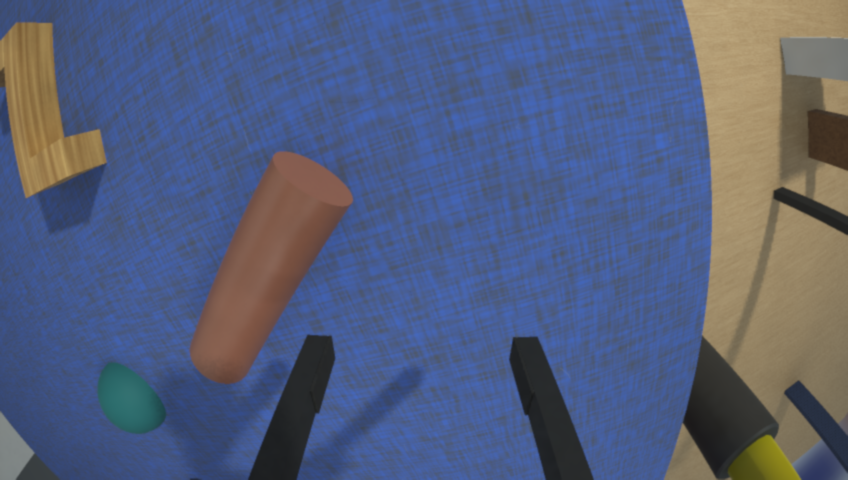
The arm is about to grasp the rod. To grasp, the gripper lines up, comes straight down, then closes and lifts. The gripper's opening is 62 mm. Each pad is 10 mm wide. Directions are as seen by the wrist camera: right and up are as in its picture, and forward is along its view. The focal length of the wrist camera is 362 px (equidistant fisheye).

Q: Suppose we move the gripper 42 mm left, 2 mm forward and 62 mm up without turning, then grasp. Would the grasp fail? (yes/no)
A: yes

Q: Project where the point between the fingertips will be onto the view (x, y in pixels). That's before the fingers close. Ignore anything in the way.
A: (302, 171)

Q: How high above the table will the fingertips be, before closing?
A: 18 mm

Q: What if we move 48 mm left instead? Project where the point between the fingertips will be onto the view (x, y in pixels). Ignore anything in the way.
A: (288, 344)

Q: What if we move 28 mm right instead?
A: (502, 348)

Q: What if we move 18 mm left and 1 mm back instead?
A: (371, 349)

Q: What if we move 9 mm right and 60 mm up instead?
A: (450, 173)
